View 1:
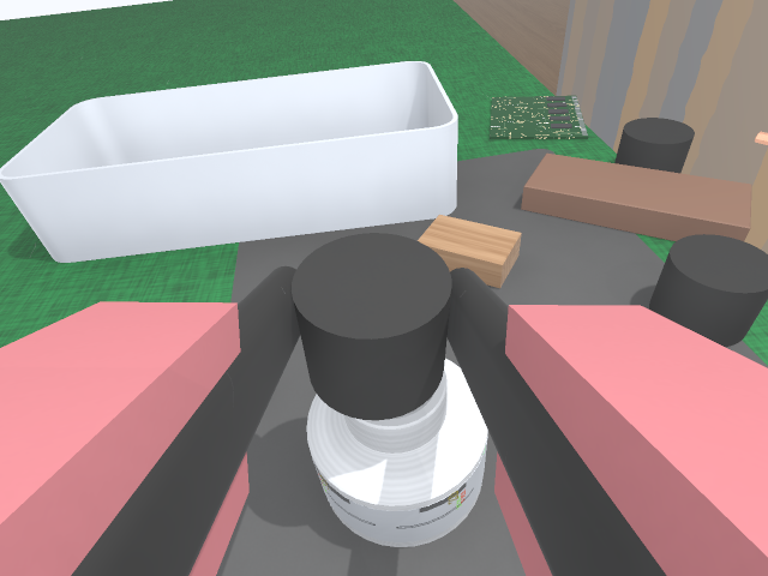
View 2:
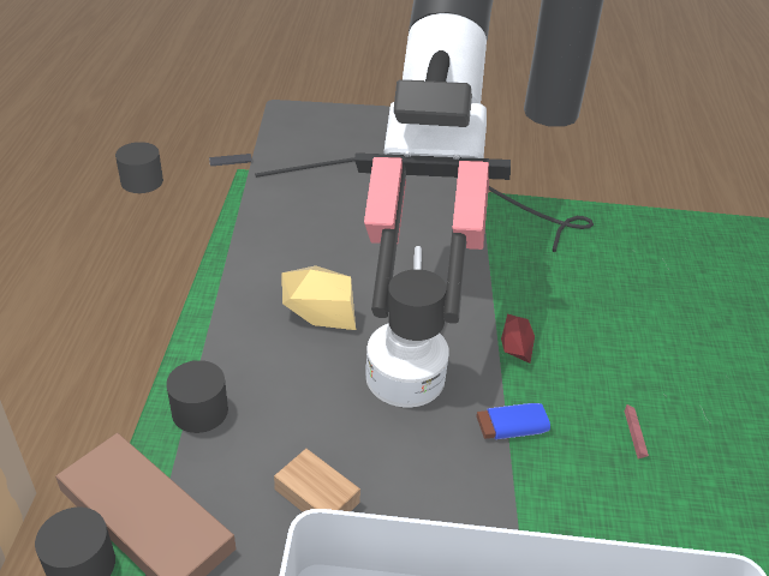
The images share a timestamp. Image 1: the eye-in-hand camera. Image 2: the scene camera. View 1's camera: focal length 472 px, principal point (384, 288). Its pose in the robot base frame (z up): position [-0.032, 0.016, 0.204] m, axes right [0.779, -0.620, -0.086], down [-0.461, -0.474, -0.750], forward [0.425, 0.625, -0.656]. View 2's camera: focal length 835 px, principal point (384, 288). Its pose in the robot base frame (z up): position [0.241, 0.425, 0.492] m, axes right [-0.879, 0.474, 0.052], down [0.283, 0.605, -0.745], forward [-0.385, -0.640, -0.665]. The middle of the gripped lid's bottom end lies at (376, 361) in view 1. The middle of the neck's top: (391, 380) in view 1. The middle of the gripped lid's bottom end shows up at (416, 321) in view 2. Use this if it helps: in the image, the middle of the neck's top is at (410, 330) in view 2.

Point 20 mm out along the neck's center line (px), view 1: (386, 332)
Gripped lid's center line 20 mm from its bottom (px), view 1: (373, 310)
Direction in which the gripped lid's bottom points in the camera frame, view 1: [0.03, 0.74, 0.67]
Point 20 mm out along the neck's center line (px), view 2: (412, 309)
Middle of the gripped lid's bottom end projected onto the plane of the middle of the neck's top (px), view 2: (415, 331)
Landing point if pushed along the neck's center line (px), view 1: (379, 381)
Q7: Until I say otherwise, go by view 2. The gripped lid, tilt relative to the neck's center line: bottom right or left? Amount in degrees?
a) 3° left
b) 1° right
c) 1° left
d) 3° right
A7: d
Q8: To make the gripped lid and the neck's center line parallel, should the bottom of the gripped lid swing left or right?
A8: Left
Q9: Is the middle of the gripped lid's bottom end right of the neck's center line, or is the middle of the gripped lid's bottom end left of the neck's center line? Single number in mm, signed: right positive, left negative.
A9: +3.7
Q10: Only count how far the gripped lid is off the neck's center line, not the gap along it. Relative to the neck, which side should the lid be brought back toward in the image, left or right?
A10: Left
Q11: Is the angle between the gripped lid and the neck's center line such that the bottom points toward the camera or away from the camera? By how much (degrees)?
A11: 1° toward
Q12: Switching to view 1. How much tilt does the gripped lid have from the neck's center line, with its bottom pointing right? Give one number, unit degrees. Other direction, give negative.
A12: -3
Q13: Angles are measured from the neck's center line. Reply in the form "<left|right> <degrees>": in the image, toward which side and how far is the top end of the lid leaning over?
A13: right 3
